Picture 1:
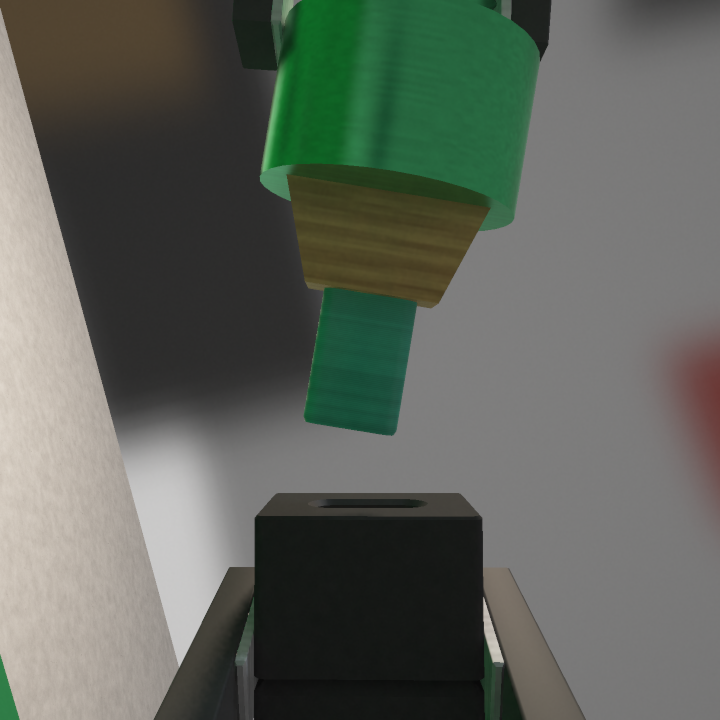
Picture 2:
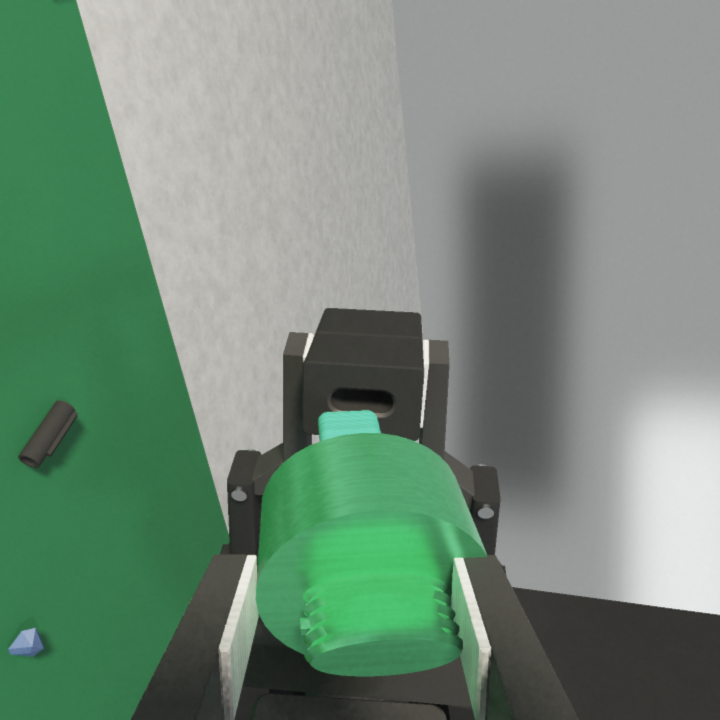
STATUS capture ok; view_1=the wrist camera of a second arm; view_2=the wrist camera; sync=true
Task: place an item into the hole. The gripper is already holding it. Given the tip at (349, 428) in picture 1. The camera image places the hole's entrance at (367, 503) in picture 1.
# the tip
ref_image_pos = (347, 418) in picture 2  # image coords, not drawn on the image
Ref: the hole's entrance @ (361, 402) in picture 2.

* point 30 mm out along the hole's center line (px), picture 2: (351, 468)
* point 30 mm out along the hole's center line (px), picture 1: (366, 286)
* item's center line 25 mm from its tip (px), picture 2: (357, 483)
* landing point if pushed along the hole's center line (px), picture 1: (349, 502)
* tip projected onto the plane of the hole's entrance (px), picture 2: (351, 399)
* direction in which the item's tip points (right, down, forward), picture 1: [-0.16, 0.99, 0.00]
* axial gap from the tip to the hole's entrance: 10 mm
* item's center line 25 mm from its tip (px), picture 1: (378, 250)
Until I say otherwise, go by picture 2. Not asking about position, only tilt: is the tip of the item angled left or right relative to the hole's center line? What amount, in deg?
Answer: 10° left
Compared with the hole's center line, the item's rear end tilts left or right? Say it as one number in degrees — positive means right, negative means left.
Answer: 10
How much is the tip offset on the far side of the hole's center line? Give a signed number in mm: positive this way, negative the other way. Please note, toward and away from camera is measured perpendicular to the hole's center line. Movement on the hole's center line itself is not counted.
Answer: 0
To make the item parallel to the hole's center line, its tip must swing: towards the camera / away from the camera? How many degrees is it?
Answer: 1° away
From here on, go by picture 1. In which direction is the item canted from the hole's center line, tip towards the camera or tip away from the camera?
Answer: away
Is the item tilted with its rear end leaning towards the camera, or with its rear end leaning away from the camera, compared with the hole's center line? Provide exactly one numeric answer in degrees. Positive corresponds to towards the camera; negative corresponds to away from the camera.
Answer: 2
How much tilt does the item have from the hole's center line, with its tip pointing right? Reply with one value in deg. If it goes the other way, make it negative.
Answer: -10
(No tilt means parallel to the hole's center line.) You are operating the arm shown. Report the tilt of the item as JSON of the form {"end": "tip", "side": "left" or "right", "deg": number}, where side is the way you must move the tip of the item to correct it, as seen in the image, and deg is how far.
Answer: {"end": "tip", "side": "right", "deg": 10}
